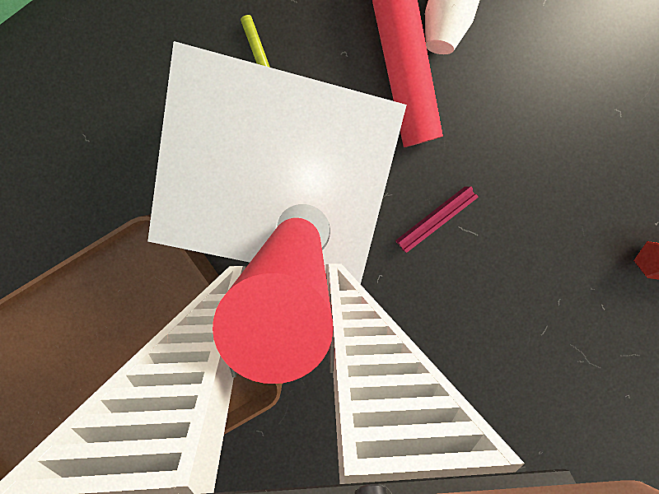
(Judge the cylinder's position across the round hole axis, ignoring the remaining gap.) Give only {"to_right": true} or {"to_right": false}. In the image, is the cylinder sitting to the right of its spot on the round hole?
{"to_right": false}
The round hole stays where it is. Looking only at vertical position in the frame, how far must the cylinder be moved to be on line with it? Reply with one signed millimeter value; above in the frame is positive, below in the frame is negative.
+5 mm
